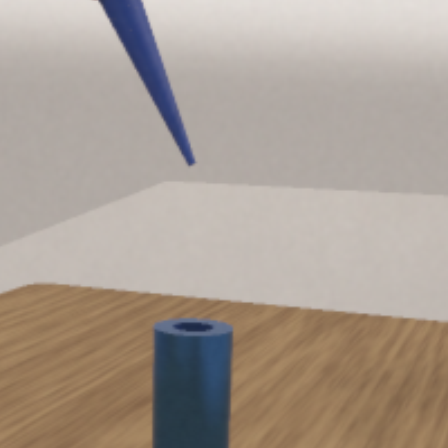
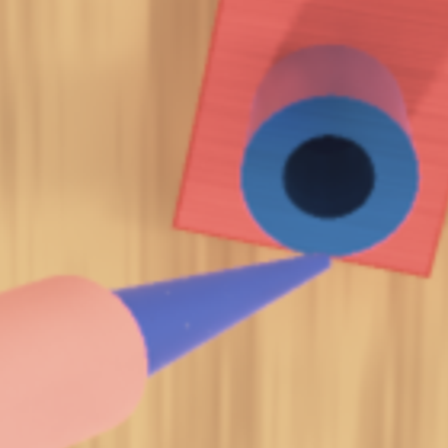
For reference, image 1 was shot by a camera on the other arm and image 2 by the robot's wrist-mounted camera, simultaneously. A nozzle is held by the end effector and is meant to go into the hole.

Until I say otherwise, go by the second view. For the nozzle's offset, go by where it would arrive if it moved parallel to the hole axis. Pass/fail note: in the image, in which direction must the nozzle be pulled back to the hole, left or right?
Right

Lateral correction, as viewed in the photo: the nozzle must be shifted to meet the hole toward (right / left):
Right

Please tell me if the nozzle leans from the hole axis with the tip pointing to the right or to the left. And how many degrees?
right, 27.4°

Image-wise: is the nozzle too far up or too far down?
Too far down

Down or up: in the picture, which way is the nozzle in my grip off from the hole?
down
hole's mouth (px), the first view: (193, 326)
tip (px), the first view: (192, 164)
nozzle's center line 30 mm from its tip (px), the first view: (137, 39)
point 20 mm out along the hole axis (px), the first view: (195, 244)
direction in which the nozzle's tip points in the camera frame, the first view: [0.40, 0.90, 0.18]
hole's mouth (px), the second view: (328, 177)
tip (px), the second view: (322, 261)
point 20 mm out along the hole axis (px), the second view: (329, 213)
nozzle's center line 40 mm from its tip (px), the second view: (95, 346)
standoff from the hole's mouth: 38.3 mm
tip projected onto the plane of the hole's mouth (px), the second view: (321, 185)
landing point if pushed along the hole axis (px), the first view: (189, 327)
